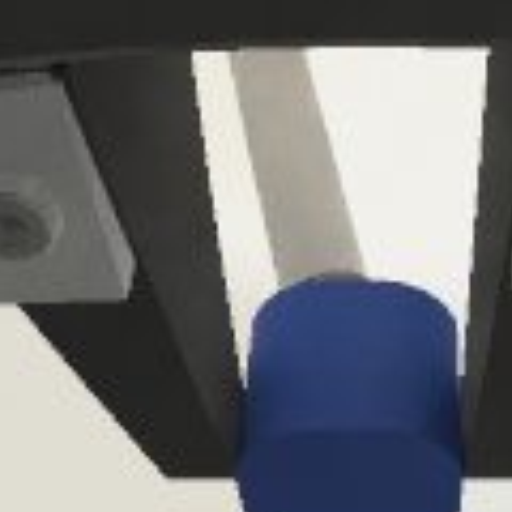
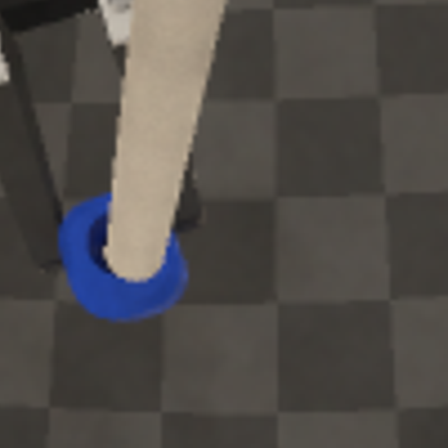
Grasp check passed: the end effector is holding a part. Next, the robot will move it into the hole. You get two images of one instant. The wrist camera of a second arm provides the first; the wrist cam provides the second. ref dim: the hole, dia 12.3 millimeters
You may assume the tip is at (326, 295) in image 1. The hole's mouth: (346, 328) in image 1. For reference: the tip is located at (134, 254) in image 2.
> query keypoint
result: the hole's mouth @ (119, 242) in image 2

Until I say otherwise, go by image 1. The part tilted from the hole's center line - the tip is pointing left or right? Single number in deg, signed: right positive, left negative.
+16
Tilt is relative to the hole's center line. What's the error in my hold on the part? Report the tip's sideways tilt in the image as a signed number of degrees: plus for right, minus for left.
16°
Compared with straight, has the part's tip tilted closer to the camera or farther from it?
Farther from the camera.
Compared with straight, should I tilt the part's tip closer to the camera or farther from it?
Closer to the camera.
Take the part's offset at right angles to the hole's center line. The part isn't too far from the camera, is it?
Yes, it is.
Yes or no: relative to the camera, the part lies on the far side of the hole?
Yes
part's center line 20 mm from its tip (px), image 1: (293, 162)
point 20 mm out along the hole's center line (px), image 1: (353, 202)
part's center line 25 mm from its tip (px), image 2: (144, 196)
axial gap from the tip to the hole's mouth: 8.4 mm
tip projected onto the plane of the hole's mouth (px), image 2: (140, 258)
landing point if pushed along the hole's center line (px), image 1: (322, 352)
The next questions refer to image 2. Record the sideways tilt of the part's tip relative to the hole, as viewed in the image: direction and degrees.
Left, 9°
